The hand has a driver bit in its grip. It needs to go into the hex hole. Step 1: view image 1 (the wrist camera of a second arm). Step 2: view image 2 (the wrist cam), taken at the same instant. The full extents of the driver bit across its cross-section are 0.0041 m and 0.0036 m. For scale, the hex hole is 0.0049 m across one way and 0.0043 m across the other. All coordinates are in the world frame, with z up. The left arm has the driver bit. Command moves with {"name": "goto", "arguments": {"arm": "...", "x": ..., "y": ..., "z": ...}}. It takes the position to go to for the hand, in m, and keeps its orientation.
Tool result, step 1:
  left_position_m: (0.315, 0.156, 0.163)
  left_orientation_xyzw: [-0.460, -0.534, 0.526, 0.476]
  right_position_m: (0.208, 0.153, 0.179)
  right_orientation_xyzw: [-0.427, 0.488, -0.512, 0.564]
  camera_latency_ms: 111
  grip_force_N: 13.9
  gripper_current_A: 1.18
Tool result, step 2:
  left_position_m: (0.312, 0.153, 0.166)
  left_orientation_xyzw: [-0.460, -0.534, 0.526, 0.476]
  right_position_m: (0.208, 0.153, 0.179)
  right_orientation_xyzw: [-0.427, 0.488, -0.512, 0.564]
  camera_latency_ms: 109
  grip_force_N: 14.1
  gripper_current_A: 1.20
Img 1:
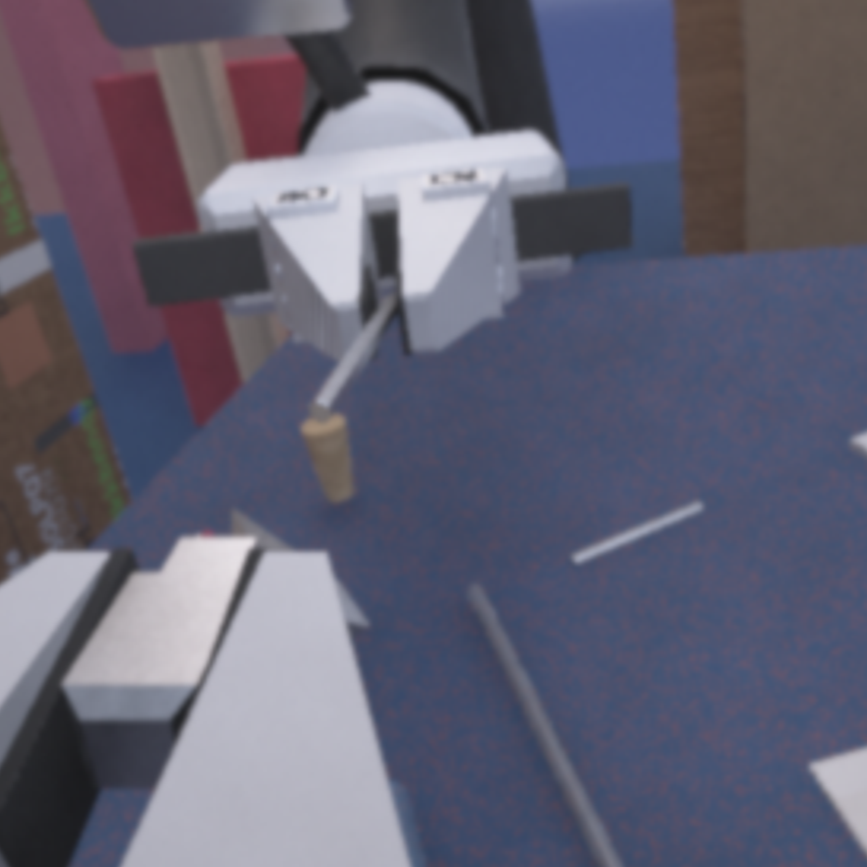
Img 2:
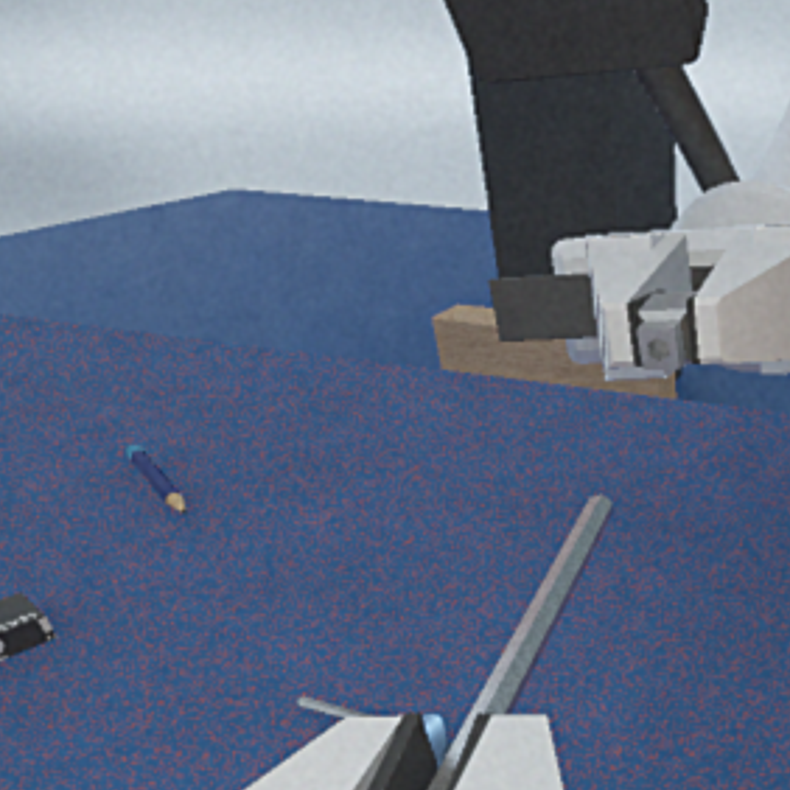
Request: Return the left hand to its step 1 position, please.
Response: {"name": "goto", "arguments": {"arm": "left", "x": 0.315, "y": 0.156, "z": 0.163}}
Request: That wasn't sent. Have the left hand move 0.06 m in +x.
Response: {"name": "goto", "arguments": {"arm": "left", "x": 0.372, "y": 0.153, "z": 0.166}}
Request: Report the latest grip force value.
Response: 14.1 N
